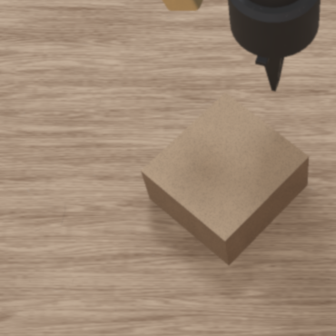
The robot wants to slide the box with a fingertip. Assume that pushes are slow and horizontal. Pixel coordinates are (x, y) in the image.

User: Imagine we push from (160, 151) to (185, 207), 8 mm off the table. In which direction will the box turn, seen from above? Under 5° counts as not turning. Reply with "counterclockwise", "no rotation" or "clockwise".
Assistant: counterclockwise
